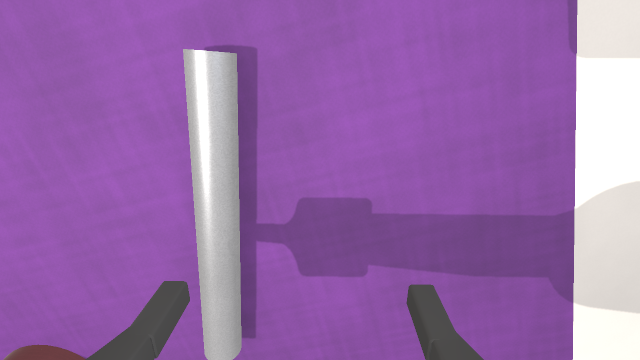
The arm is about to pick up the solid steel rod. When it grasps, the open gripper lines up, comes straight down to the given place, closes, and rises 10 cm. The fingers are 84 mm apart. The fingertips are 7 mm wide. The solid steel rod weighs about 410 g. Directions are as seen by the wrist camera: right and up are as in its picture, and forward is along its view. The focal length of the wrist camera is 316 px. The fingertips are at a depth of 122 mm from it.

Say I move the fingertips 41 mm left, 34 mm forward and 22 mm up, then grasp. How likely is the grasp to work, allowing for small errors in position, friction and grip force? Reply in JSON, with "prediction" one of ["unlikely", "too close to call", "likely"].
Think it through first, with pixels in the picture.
Open fingertips: (134, 221) and (304, 223)
Their height above the table: 10 mm
Way in: clear.
The fingers overlap it by 11 mm from their tips.
Width at the pads: 20 mm
Once gripped, the pads press on it head-on.
Weight: about 410 g
Center of mass: (218, 226), 2 mm horizontally from the middle of where it's gripped
The pads can hold that.
Answer: {"prediction": "likely"}

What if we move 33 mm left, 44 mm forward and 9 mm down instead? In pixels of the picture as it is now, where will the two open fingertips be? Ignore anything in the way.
(160, 279) and (320, 281)

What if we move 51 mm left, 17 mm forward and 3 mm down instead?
(91, 283) and (280, 286)

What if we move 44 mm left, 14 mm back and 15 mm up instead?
(44, 260) and (288, 263)
